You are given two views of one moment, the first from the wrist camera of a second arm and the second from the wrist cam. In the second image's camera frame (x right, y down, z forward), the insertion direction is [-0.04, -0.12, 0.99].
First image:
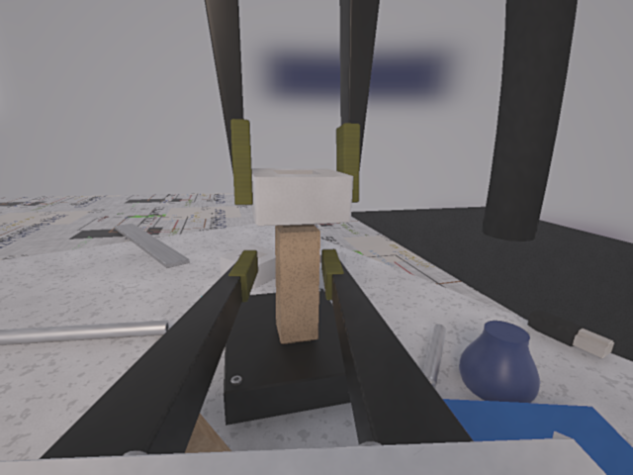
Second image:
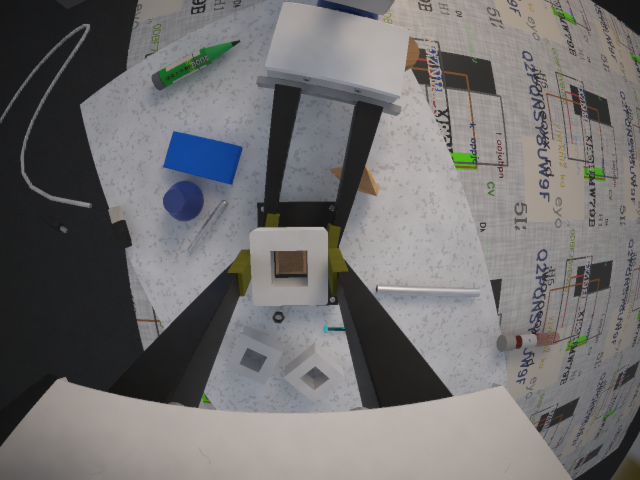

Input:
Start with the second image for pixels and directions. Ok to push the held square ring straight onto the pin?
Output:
Yes. It's lined up and straight, so push it straight on.
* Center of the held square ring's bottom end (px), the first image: [296, 213]
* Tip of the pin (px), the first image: [296, 223]
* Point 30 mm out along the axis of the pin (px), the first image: [297, 159]
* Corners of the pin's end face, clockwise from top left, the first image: [279, 219], [308, 218], [315, 226], [283, 227]
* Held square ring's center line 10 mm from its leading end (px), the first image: [296, 193]
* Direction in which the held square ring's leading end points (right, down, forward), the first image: [-0.02, 0.96, 0.29]
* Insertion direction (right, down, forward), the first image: [-0.02, 0.96, 0.29]
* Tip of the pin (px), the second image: [290, 259]
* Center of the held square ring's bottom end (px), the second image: [290, 261]
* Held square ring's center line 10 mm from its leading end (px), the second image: [290, 265]
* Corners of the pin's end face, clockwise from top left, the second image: [278, 247], [303, 247], [303, 271], [279, 271]
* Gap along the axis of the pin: 4.4 mm
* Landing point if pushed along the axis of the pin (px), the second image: [290, 260]
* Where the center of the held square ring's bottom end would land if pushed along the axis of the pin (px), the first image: [296, 222]

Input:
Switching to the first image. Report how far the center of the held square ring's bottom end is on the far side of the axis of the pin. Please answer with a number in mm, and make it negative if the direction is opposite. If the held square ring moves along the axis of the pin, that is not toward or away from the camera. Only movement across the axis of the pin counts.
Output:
0.3

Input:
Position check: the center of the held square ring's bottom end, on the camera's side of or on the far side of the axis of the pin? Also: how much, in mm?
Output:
0.3 mm to the far side
